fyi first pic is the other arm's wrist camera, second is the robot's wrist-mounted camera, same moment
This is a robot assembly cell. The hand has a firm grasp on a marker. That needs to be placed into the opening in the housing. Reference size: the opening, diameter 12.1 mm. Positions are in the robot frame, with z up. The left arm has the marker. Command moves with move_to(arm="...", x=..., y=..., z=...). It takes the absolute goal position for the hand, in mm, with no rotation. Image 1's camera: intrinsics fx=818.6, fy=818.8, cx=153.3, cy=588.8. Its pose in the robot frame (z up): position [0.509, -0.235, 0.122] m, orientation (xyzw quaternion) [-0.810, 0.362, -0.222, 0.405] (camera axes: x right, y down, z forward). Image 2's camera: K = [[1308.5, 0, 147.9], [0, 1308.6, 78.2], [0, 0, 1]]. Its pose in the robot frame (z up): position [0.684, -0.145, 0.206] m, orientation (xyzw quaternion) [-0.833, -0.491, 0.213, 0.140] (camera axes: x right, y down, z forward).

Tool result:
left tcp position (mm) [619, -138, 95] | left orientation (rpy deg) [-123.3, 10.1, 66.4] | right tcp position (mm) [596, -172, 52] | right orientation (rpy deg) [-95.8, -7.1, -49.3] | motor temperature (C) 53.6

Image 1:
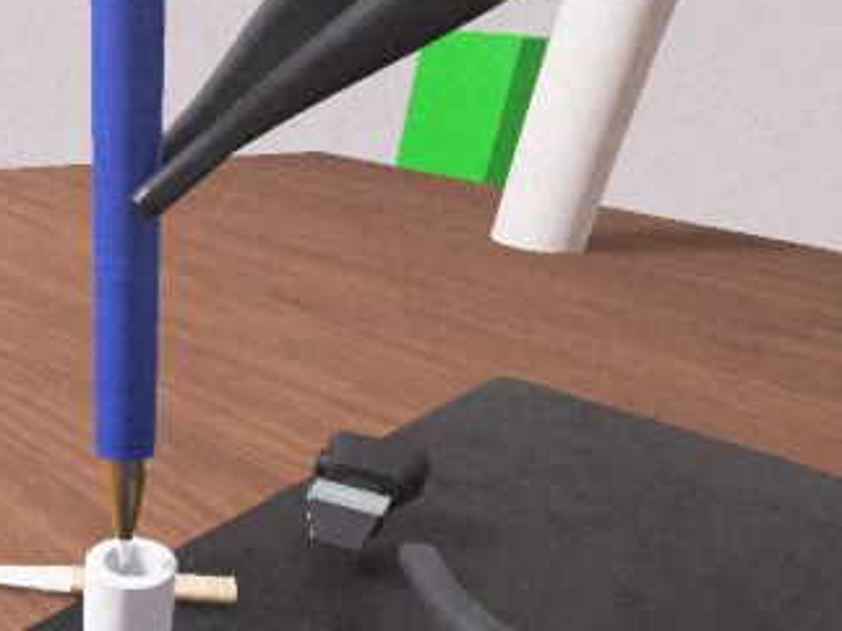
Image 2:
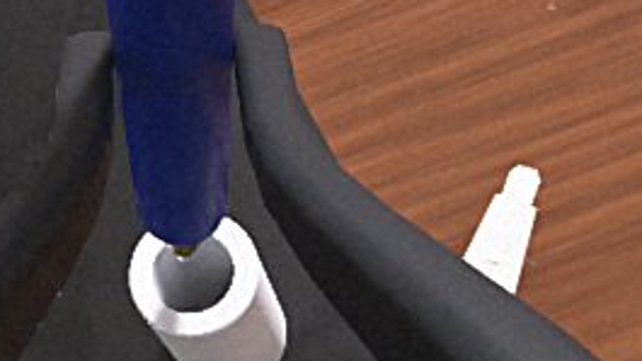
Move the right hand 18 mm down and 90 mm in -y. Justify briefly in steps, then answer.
Now at [596, -172, 52]
Move by [0, -90, -18]
x: 596 + 0 = 596
y: -172 - 90 = -262
z: 52 - 18 = 34
Answer: move_to(arm="right", x=596, y=-262, z=34)
